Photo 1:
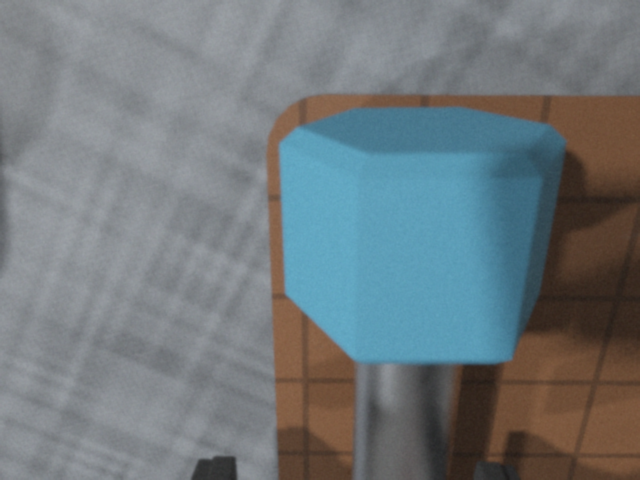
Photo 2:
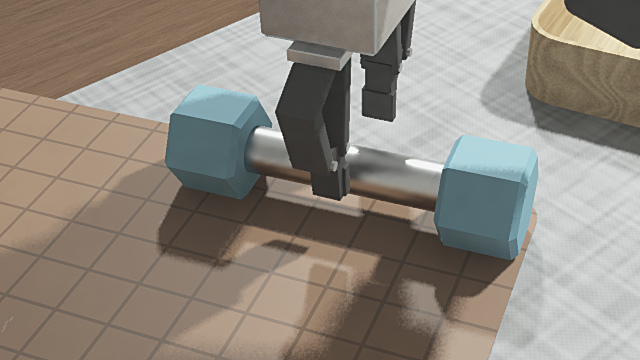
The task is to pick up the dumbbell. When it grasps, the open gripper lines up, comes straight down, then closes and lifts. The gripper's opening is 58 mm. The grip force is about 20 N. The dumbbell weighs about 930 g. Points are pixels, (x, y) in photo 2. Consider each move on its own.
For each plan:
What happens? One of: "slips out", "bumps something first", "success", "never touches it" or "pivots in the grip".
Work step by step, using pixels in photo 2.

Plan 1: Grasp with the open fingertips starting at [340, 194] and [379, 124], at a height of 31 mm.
Way in: clear.
The fingers overlap it by 4 mm from their tips.
They meet a corner or a slope.
That's too steep for friction to hold.
Answer: slips out

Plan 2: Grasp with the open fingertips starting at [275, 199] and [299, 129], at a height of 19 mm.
Way in: clear.
The fingers overlap it by 16 mm from their tips.
Width at the pads: 26 mm
Once gripped, the pads press on it about 10° from head-on.
Weight: about 930 g
Center of mass: [347, 168], 32 mm horizontally from the middle of where it's gripped
That's more twist than the pads can resist.
Answer: pivots in the grip

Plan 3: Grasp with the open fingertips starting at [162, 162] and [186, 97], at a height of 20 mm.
Way in: a finger hits the dumbbell at [173, 132].
Answer: bumps something first

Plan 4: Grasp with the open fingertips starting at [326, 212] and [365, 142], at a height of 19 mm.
Way in: clear.
The fingers overlap it by 16 mm from their tips.
Width at the pads: 23 mm
Once gripped, the pads press on it head-on.
Weight: about 930 g
Center of mass: [347, 168], 1 mm horizontally from the middle of where it's gripped
The pads can hold that.
Answer: success

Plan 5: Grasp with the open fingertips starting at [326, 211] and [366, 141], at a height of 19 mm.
Way in: clear.
The fingers overlap it by 16 mm from their tips.
Width at the pads: 23 mm
Once gripped, the pads press on it head-on.
Weight: about 930 g
Center of mass: [347, 168], 1 mm horizontally from the middle of where it's gripped
The pads can hold that.
Answer: success
